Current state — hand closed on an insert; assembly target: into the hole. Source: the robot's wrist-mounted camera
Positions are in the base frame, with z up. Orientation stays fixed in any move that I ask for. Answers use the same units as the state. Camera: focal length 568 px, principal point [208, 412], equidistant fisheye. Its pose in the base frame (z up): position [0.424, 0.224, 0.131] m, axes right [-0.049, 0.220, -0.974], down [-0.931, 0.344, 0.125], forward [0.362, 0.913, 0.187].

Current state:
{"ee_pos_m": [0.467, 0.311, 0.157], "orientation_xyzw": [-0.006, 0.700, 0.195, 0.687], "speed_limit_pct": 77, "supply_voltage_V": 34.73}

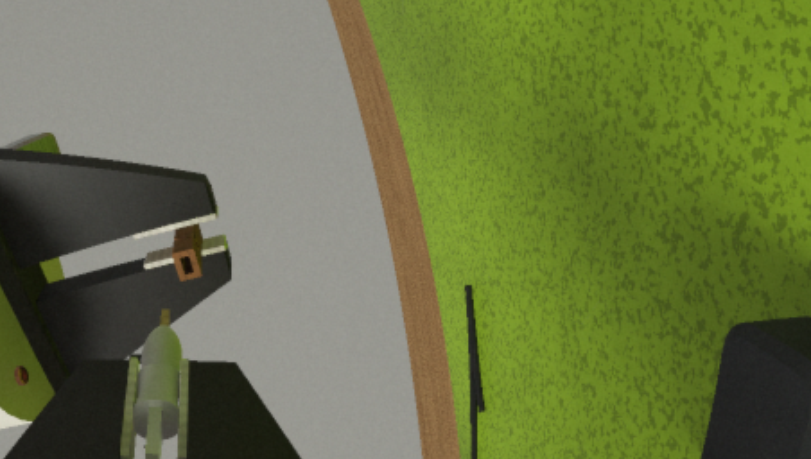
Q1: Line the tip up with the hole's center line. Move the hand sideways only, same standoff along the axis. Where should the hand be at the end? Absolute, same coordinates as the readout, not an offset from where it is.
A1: [0.470, 0.306, 0.152]
